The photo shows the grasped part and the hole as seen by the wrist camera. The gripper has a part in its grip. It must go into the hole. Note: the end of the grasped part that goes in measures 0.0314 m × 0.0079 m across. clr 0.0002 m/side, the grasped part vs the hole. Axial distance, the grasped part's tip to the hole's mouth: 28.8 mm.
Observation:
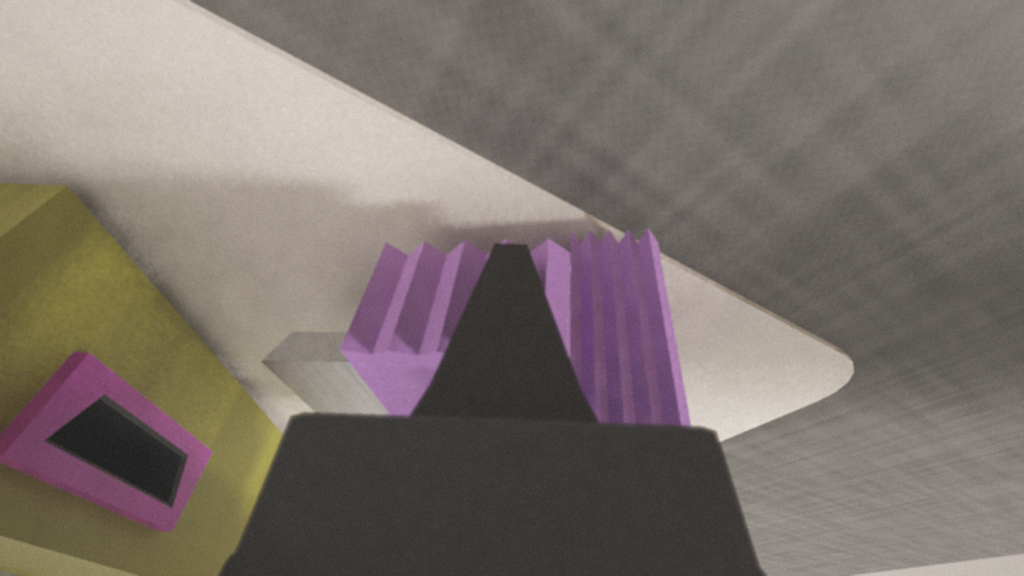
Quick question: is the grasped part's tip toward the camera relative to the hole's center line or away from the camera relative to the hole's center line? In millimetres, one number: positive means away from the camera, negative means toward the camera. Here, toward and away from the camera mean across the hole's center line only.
2

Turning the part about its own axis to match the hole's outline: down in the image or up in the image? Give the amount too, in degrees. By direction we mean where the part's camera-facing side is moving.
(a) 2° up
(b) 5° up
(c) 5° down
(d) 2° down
a

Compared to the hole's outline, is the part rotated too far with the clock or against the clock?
against
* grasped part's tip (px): [311, 384]
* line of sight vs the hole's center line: 51°
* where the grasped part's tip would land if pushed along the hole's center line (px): [167, 379]
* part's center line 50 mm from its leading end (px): [561, 393]
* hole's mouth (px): [135, 453]

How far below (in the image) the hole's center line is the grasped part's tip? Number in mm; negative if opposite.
-14

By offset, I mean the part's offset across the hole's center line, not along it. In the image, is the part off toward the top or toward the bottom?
Top

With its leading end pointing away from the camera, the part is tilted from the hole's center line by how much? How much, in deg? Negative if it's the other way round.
9

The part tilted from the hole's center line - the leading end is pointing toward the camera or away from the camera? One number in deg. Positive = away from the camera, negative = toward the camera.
9

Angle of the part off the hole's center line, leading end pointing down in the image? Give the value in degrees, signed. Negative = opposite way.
-1
